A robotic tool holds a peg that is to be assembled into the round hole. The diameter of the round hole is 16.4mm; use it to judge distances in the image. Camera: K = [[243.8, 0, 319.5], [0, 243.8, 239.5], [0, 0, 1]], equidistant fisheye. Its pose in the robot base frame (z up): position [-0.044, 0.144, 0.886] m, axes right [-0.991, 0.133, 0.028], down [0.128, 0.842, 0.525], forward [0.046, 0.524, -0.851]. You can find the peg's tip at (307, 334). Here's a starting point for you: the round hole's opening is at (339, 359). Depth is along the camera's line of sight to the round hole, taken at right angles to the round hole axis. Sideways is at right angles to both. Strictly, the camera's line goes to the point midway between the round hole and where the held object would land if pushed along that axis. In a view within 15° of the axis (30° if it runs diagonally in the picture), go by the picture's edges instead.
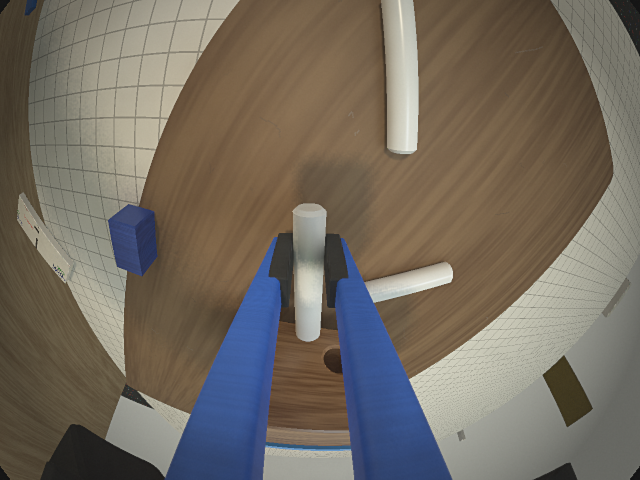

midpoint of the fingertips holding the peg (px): (308, 245)
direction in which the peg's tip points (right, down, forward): [-0.04, 0.89, 0.45]
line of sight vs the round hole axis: 36.6°
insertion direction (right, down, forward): [-0.28, 0.82, 0.50]
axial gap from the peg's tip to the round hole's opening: 6.7 mm
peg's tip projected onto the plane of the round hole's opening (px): (304, 341)

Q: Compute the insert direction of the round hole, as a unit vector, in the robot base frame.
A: [0.40, 0.92, 0.00]

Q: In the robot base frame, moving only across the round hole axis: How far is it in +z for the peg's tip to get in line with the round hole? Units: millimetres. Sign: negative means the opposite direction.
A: 9.3

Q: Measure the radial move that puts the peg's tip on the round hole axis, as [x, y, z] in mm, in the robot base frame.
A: [-17.2, 7.6, 9.3]

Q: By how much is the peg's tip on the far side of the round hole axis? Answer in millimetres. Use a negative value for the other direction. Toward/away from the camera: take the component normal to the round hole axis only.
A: 0.2

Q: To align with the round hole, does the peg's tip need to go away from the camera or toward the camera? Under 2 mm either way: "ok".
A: ok

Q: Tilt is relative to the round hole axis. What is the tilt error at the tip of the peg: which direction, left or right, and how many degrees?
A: Right, 14.6°
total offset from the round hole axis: 21.0 mm
